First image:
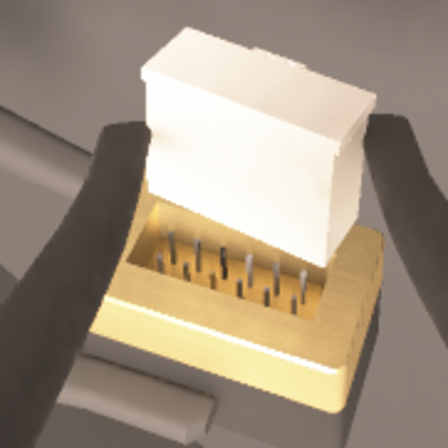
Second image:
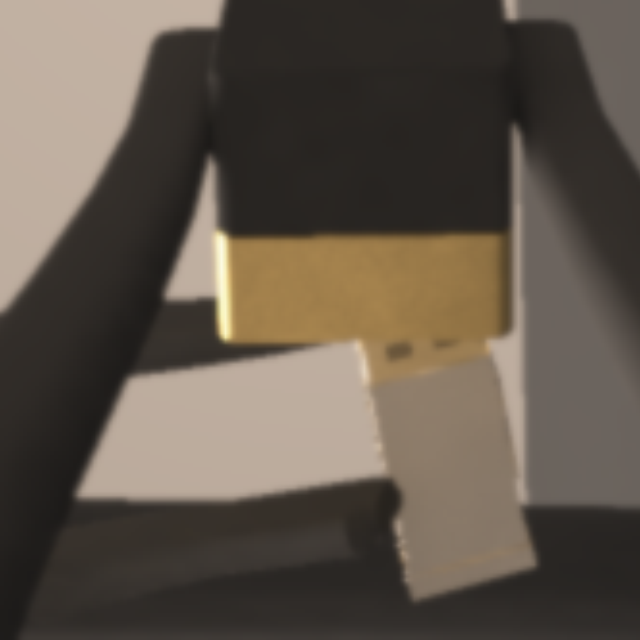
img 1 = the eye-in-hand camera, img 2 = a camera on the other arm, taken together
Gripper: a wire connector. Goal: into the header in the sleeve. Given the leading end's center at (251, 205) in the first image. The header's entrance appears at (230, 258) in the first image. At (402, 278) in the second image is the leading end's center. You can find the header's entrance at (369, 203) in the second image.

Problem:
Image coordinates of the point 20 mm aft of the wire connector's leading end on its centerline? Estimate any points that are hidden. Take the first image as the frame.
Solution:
(257, 90)
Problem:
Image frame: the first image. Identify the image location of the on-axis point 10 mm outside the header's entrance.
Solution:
(228, 213)
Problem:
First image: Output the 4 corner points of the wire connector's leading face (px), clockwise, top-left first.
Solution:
(188, 149), (357, 218), (324, 269), (147, 192)
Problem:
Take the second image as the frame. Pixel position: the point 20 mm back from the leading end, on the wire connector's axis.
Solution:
(439, 457)
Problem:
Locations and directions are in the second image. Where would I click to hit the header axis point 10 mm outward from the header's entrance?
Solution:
(372, 299)
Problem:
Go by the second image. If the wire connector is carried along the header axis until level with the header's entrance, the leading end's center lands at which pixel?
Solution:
(400, 189)
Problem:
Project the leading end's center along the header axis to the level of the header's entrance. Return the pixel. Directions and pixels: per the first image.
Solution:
(252, 246)
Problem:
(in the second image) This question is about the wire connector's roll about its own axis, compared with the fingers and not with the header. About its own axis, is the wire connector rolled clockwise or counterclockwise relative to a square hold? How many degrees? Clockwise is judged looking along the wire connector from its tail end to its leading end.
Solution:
clockwise, 30°
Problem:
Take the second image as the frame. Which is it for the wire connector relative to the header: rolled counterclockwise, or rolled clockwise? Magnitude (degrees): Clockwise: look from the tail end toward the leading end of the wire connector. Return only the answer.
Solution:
clockwise, 9°
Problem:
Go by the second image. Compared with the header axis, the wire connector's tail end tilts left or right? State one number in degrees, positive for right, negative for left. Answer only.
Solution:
10
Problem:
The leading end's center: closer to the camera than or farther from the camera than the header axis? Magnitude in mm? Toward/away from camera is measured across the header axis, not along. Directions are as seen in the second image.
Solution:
farther, 2.4 mm
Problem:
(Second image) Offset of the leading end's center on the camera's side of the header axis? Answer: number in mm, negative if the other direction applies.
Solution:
-2.4
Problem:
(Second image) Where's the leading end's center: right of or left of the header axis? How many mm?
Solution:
right, 2.9 mm
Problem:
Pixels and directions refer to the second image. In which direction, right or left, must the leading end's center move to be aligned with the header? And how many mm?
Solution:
left, 2.9 mm
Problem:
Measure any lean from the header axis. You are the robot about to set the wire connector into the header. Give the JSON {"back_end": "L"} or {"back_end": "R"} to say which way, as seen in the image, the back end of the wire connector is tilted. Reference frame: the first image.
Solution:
{"back_end": "R"}
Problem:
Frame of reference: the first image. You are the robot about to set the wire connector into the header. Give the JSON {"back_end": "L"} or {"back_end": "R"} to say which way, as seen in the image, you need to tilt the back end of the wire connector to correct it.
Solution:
{"back_end": "L"}
